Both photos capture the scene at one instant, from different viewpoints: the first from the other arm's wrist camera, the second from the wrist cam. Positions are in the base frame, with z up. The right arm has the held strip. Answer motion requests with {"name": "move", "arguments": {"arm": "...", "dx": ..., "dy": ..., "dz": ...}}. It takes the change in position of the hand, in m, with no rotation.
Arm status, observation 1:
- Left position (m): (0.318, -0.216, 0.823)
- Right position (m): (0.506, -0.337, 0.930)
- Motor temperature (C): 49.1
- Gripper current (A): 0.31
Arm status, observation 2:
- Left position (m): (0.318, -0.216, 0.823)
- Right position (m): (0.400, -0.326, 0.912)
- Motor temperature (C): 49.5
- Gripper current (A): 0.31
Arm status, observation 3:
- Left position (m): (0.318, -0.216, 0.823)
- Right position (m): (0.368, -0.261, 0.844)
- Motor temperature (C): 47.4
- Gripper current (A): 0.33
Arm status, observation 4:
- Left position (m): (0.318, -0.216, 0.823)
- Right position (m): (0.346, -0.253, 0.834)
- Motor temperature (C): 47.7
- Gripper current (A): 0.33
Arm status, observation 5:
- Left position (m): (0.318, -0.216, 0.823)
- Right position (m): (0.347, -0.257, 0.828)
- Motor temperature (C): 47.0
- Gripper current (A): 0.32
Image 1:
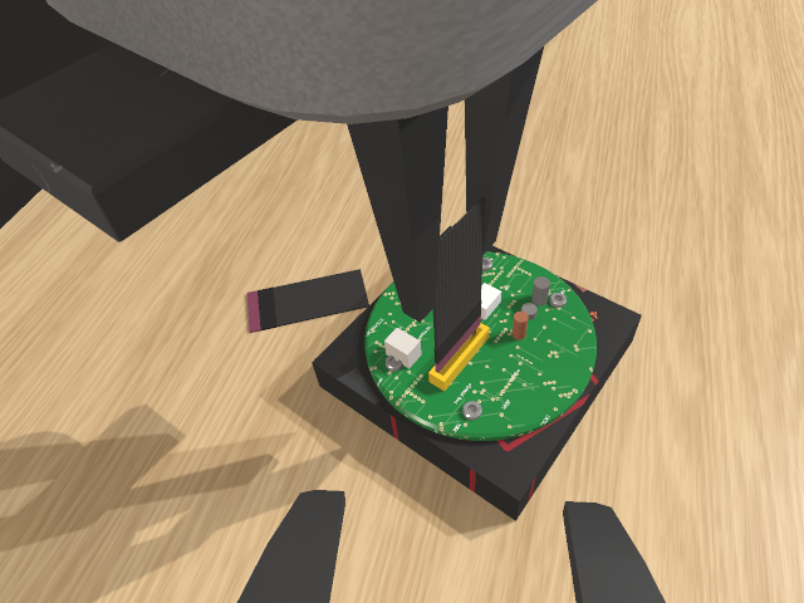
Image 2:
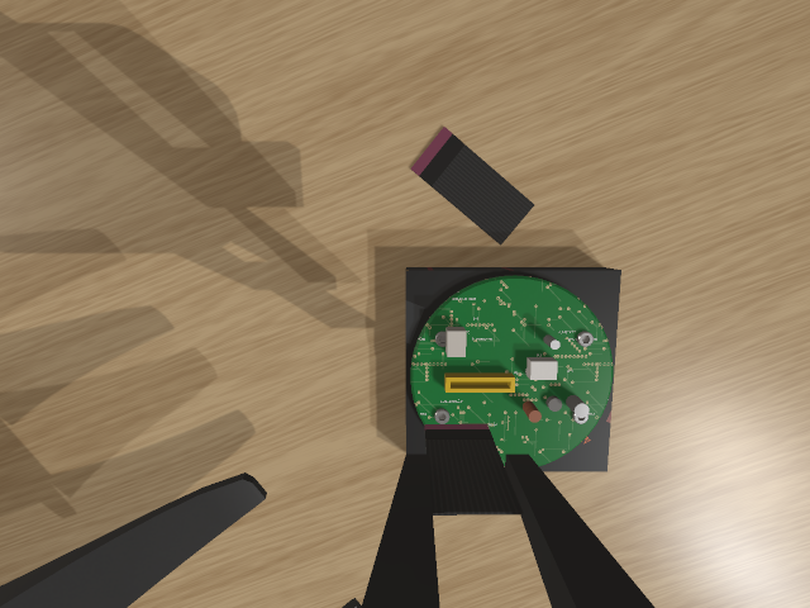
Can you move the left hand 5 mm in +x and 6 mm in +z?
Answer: {"name": "move", "arguments": {"arm": "left", "dx": 0.005, "dy": 0.000, "dz": 0.006}}
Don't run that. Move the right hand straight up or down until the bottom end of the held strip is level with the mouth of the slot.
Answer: {"name": "move", "arguments": {"arm": "right", "dx": 0.000, "dy": 0.000, "dz": -0.018}}
